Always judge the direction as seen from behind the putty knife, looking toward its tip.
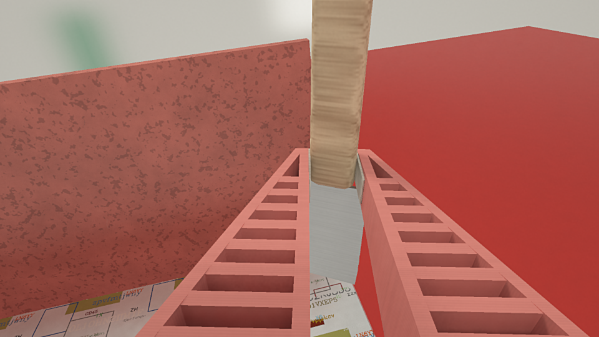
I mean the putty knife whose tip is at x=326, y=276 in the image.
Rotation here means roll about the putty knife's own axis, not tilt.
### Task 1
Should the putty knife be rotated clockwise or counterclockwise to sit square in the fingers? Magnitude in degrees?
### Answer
17° counterclockwise

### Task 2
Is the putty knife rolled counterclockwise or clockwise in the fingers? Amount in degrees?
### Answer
17° clockwise
